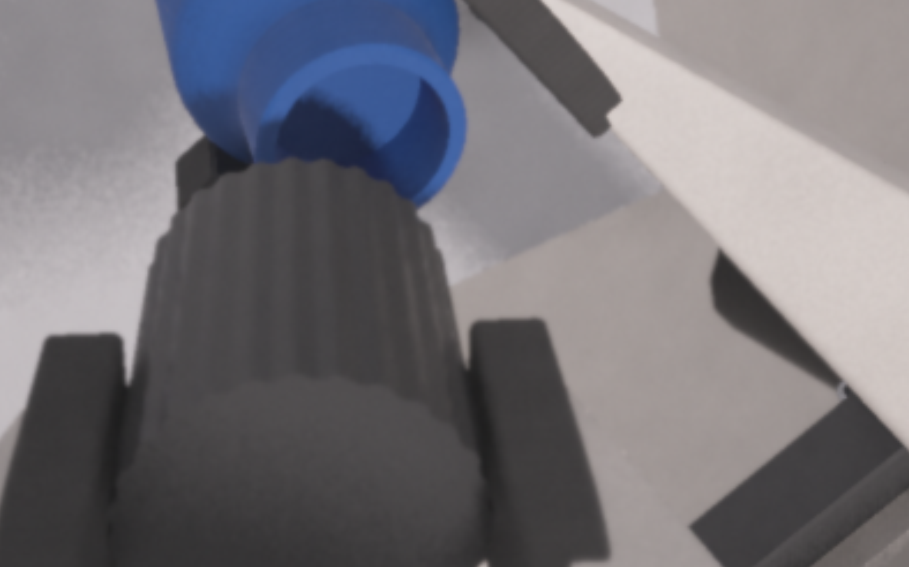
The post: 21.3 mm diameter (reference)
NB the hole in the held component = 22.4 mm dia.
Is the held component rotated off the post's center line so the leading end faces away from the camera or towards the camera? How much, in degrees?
6° away
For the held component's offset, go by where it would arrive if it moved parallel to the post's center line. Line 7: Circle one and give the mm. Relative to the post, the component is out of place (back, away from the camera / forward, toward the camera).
Back, away from the camera, 3.0 mm
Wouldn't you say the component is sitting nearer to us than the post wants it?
No
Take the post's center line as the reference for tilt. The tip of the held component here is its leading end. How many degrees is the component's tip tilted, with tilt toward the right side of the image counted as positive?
9°
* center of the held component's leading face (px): [297, 289]
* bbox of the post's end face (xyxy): [260, 50, 464, 231]
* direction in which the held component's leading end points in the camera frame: [-0.07, -0.38, 0.92]
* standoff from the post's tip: 13.2 mm
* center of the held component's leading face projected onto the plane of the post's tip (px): [271, 207]
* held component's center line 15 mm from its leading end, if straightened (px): [333, 404]
